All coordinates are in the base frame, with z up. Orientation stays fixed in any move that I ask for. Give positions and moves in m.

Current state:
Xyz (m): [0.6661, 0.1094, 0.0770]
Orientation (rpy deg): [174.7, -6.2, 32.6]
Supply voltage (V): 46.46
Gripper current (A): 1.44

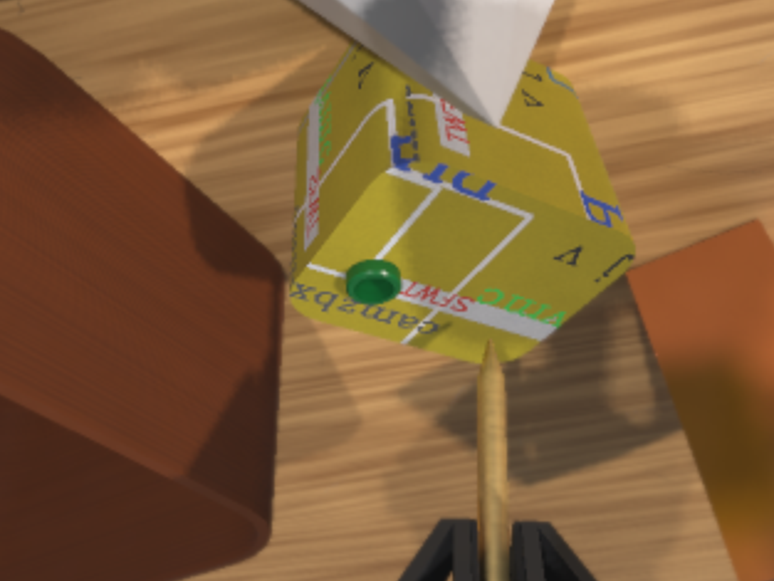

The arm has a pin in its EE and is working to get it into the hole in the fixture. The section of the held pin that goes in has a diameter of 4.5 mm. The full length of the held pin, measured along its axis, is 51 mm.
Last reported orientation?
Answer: [174.7, -6.2, 32.6]
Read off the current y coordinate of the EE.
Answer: 0.1094
